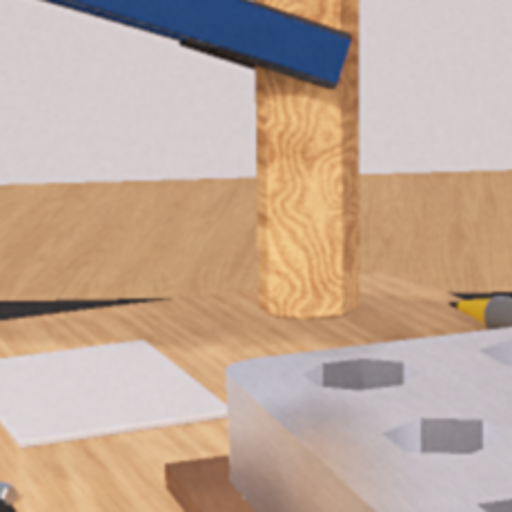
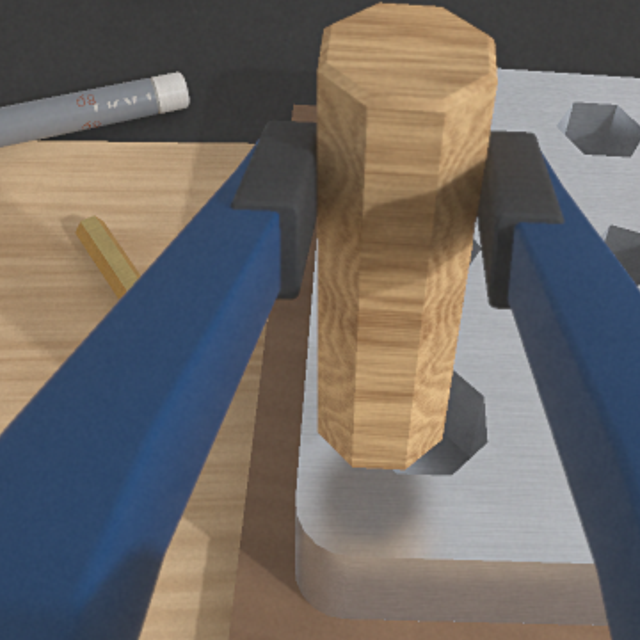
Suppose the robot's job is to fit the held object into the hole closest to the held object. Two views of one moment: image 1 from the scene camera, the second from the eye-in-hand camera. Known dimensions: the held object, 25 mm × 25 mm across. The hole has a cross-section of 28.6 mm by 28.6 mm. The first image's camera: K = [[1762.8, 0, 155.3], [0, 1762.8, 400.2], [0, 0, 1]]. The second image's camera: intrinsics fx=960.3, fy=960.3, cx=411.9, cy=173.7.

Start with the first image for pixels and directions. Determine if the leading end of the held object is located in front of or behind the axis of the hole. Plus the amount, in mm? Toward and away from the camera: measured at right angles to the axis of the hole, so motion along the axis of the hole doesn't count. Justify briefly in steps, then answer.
The first image: tip at (308, 310), hole at (361, 374)
The second image: tip at (380, 417), hole at (423, 416)
Let g be the gap along the axis, d the offset away from the first image's camera, and s the offset to the right in the first image
s ≈ -13.4 mm
In the first image it looks 17.2 mm out along the axis: 0.96 g + 0.28 d = 17.2
In the second image it looks -8.5 mm across the axis (right is positive): -0.99 d + 0.15 s = -8.5
Solving: g = 16.0 mm, d = 6.6 mm
Answer: 6.6 mm behind
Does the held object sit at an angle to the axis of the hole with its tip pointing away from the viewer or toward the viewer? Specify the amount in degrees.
2° toward
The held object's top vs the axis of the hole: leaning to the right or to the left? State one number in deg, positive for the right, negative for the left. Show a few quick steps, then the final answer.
Tip at (308, 310)
50 mm back along its center line: (307, 122)
If it were straight, that would be at (303, 123)
The difference has a component of 4.4 px to the right
At about 3.87 px/mm, that's 4.4 / 3.87 = 1.1 mm
Its top leans asin(1.1 / 50) = 1° that way, so its tip points to the left
Answer: 1
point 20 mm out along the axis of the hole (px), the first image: (359, 300)
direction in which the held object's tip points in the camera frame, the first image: [0.03, 0.97, 0.26]
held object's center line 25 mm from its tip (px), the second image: (386, 341)
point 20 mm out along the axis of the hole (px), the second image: (432, 365)
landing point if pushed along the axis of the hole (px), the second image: (375, 457)
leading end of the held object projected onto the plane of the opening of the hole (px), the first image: (310, 368)
